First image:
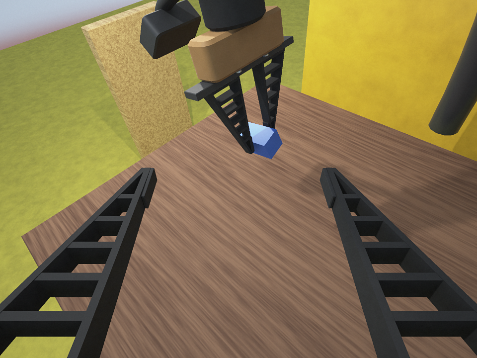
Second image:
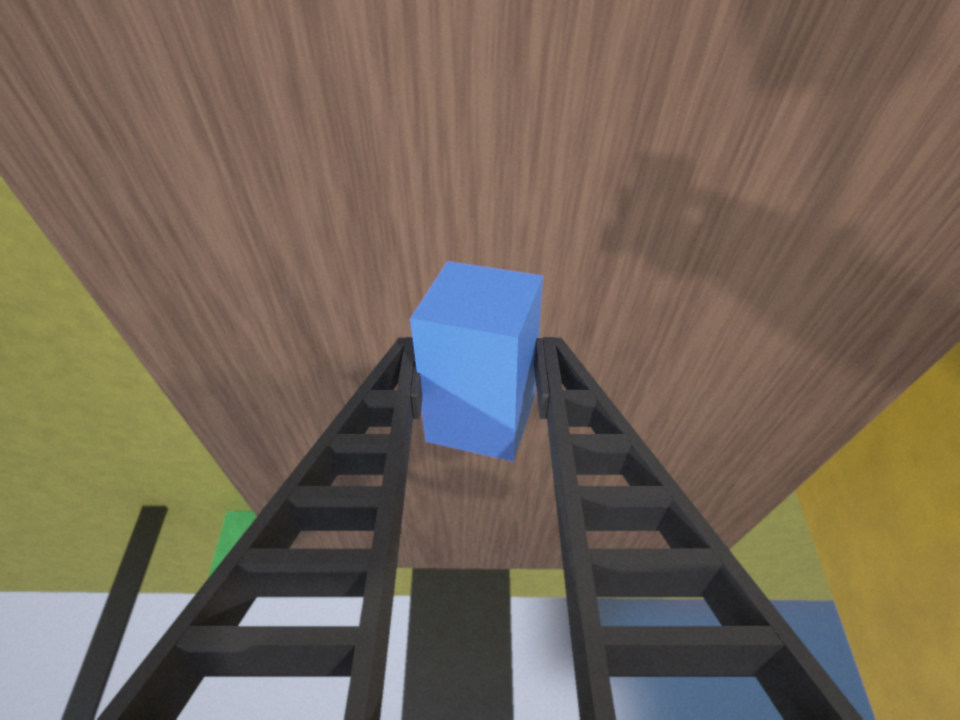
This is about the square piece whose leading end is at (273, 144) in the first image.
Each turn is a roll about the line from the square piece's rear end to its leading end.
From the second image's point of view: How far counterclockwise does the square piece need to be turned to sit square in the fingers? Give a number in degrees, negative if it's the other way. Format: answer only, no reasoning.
+17

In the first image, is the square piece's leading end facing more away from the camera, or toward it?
toward

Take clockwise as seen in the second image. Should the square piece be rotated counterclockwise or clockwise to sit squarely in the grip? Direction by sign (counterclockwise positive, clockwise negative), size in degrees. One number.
+17

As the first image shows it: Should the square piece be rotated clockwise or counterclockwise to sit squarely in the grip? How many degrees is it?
17° clockwise
